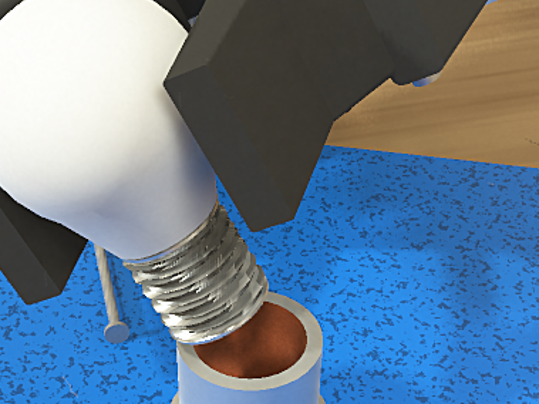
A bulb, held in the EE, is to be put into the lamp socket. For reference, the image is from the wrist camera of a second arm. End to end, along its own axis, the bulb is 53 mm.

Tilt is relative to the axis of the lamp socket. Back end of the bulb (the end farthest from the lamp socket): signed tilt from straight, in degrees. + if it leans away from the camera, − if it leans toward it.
9°
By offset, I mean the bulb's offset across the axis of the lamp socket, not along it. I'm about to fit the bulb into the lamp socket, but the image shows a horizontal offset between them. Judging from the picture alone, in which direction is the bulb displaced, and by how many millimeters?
Left, 4.3 mm.
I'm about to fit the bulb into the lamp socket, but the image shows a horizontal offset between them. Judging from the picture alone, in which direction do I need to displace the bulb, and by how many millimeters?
Right, 4.3 mm.
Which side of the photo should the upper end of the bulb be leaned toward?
The right.
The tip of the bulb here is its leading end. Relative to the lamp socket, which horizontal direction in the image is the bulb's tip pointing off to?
Right
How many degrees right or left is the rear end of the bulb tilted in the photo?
28° left.
